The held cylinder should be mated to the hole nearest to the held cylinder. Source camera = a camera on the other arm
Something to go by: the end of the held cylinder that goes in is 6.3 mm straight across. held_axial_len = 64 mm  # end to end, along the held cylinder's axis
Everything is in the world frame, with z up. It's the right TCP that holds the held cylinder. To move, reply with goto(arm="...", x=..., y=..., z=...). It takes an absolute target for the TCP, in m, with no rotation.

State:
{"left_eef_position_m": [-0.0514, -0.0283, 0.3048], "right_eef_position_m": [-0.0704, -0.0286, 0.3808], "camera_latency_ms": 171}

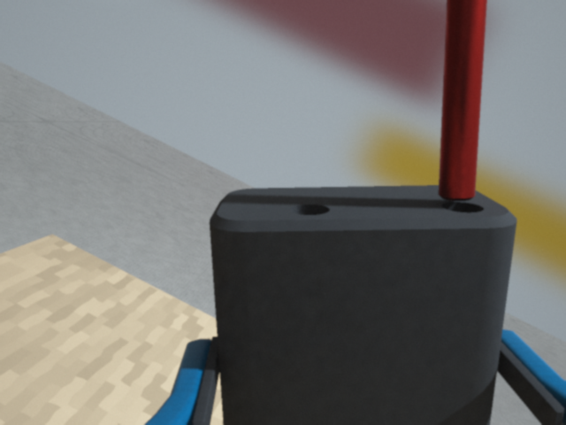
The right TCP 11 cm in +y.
goto(arm="right", x=-0.0704, y=0.0814, z=0.3808)
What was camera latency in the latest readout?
171 ms
